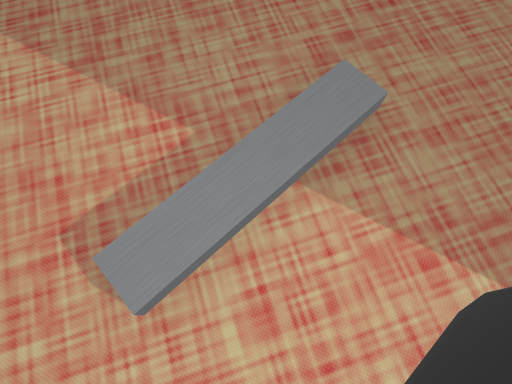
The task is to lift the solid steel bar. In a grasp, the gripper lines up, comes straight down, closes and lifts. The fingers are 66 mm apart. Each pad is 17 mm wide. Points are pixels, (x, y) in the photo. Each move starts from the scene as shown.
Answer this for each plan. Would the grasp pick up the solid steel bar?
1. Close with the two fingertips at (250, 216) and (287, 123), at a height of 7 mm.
No.
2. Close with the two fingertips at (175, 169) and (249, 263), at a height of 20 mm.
No.
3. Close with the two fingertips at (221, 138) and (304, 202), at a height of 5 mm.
Yes.
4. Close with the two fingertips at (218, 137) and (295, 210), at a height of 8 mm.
Yes.
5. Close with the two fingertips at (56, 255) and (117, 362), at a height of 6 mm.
No.
